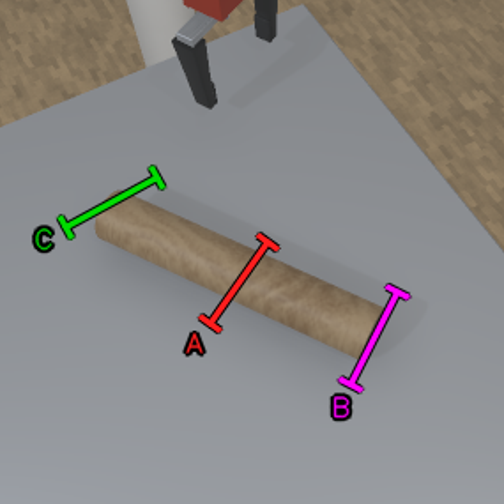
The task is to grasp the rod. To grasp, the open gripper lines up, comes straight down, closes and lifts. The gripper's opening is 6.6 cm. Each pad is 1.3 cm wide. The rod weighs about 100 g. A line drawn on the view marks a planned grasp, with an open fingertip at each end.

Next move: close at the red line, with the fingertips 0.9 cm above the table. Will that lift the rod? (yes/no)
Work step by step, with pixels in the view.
Open fingertips: (210, 323) and (267, 242)
Way in: clear.
The fingers overlap it by 2.5 cm from their tips.
Width at the pads: 3.4 cm
Once gripped, the pads press on it head-on.
Weight: about 100 g
Center of mass: (236, 271), 0.2 cm horizontally from the middle of where it's gripped
The pads can hold that.
Answer: yes
